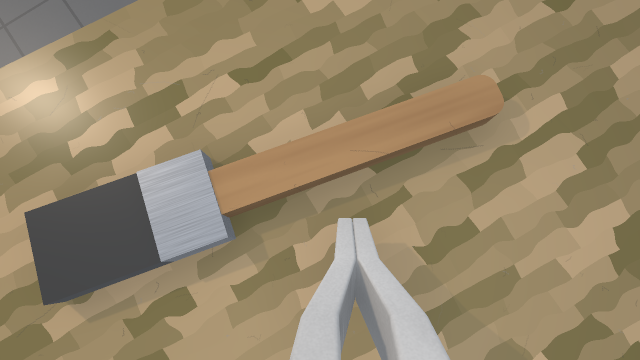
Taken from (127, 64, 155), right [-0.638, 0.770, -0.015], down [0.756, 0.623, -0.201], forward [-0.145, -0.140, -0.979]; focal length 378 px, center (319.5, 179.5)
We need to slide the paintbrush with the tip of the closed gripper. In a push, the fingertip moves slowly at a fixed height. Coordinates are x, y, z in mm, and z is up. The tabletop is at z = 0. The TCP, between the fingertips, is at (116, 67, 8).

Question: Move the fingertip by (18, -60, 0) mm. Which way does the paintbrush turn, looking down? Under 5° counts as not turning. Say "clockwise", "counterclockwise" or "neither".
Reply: neither
